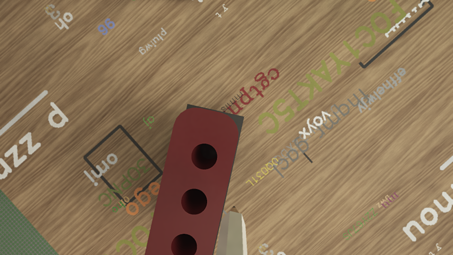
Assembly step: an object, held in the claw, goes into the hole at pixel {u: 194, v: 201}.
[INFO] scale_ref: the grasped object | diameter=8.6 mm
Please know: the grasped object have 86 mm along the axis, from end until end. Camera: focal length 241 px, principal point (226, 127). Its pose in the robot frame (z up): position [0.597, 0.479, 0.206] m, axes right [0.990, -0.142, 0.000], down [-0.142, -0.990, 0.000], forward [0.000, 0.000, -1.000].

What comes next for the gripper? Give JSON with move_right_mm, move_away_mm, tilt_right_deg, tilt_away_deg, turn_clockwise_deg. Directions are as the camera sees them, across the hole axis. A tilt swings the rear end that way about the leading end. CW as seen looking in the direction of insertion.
{"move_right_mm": -17.6, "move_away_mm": 4.9, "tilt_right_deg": 2, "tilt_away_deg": -3, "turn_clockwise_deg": 0}
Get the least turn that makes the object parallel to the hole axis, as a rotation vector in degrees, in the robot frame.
[-3, 3, 0]
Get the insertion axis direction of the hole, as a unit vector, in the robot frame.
[0.00, 0.00, -1.00]
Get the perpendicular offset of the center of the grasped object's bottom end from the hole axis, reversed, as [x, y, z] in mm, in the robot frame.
[-18.2, 0.8, 0.0]
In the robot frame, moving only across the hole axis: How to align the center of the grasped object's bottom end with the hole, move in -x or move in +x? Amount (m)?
0.018 m -x
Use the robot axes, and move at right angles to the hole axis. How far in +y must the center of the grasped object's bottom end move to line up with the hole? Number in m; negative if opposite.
0.001
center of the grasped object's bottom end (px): (234, 207)
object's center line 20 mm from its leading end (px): (233, 230)
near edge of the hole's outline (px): (196, 188)
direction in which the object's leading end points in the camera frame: [0.05, -0.05, 1.00]
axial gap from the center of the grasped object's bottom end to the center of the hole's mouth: 0.013 m
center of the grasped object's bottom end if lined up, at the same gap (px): (189, 211)
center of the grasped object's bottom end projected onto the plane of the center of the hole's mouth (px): (233, 197)
